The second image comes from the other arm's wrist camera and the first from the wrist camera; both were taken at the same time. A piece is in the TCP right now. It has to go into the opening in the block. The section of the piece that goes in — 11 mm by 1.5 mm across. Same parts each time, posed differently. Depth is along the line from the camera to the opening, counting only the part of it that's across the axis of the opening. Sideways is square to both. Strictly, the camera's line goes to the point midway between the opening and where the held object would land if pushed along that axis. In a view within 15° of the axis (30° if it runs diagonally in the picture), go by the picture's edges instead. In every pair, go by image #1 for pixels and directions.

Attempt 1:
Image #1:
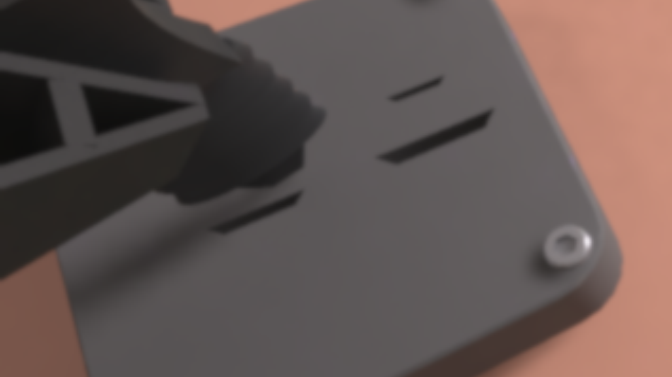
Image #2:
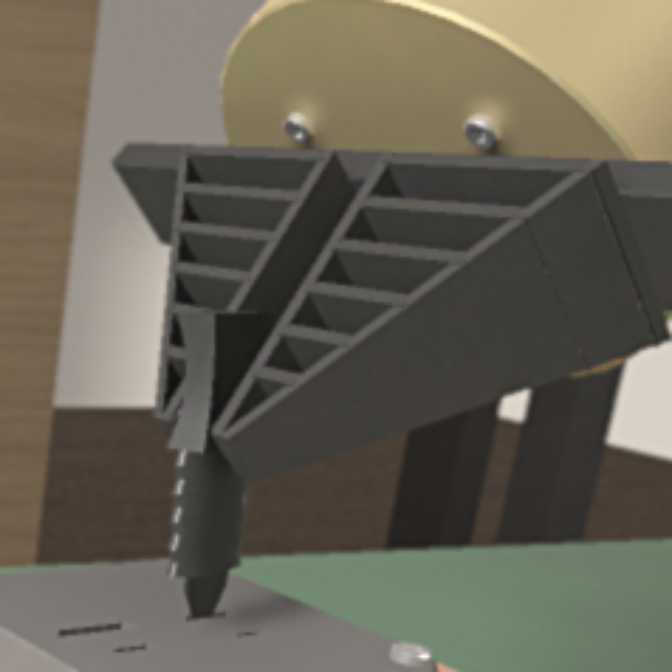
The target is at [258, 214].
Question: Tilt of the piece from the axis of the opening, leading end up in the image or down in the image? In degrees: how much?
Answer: Up, 2.0 deg
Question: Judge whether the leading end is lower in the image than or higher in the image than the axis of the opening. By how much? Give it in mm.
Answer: Higher, 5.6 mm

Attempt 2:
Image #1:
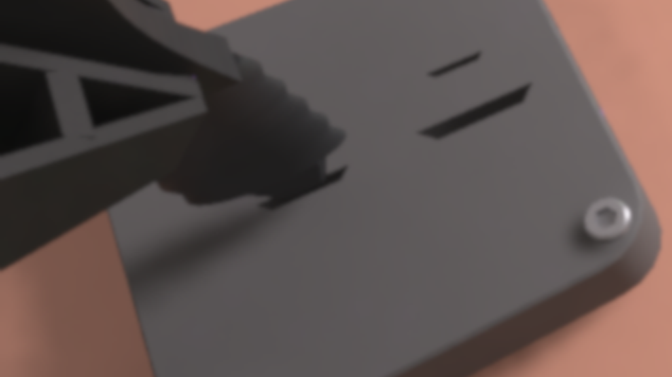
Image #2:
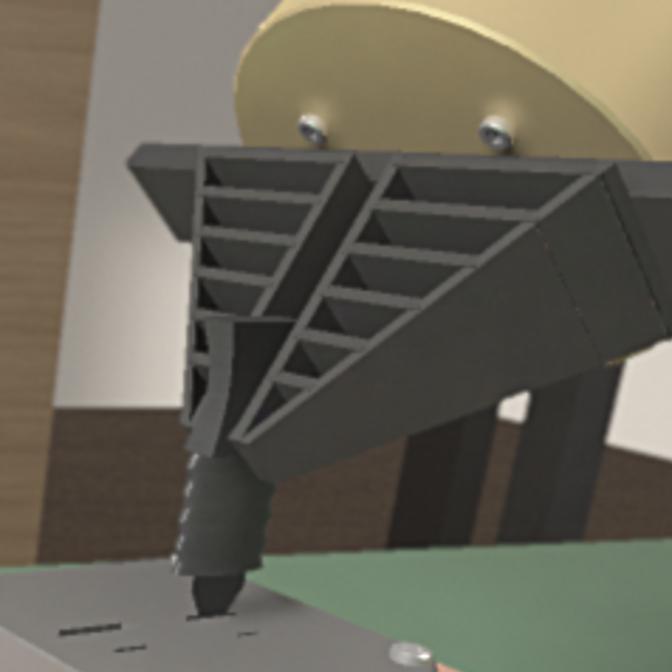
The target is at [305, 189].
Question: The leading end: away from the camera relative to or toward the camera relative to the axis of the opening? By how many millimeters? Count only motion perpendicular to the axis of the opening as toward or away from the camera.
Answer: 0.0 mm
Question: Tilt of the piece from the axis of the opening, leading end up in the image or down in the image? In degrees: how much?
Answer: 0.0 deg
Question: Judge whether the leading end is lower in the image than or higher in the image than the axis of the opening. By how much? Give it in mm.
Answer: 0.0 mm

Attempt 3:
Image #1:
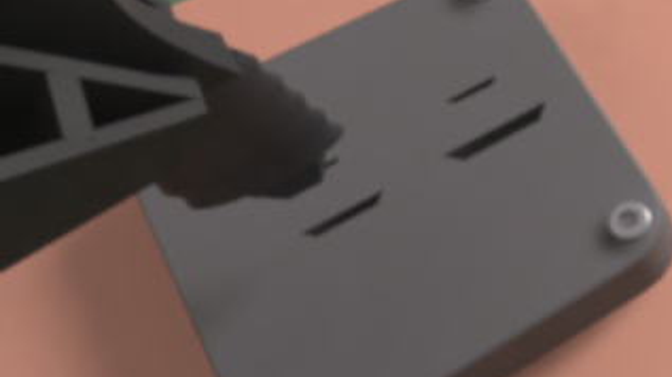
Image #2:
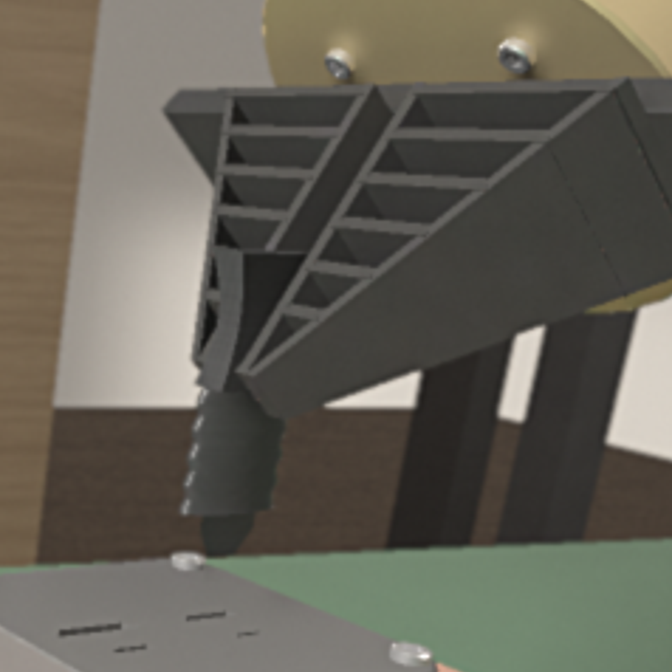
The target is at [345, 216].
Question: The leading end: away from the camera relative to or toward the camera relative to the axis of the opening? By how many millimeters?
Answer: 0.0 mm
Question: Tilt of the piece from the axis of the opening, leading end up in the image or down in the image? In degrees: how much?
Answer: 0.0 deg
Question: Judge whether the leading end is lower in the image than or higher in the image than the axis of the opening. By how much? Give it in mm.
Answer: Higher, 0.1 mm

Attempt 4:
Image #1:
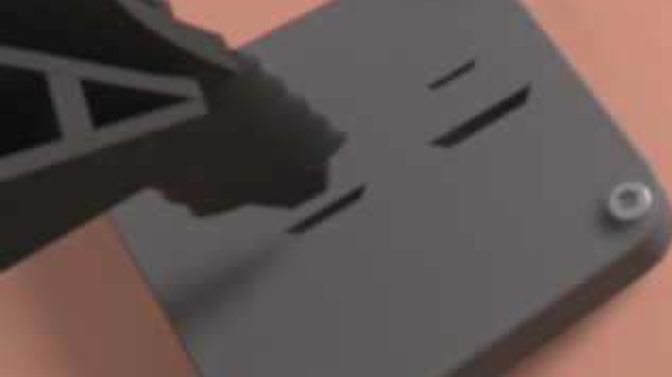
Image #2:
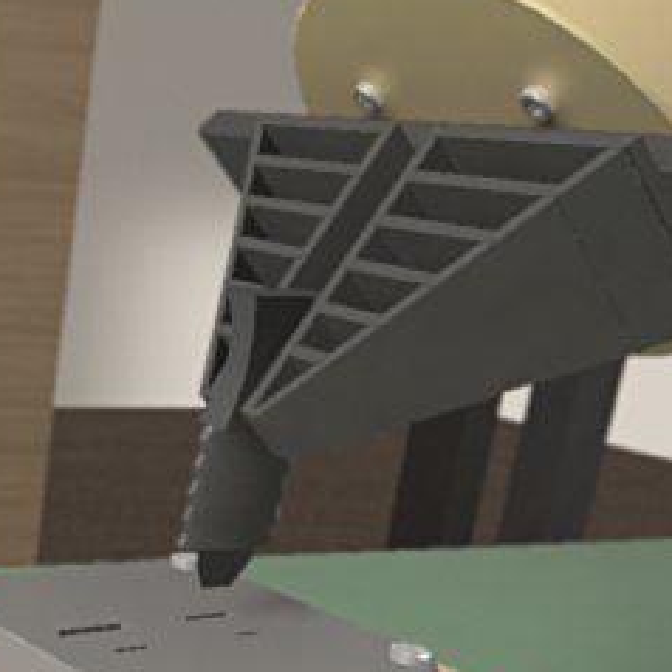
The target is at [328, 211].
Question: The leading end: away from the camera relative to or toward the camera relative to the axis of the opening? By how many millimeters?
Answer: 0.0 mm
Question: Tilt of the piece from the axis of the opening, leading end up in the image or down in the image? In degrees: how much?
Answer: Down, 1.9 deg
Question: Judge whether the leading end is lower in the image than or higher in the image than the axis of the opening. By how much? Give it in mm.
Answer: Higher, 0.1 mm
